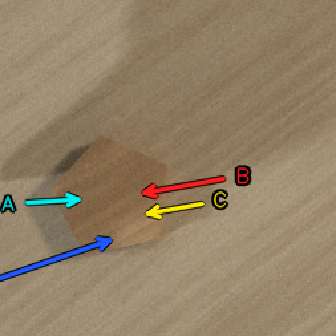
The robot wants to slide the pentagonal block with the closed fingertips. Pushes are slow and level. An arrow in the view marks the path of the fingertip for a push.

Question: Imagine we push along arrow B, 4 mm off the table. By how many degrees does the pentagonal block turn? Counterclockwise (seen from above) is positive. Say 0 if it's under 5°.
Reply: 0
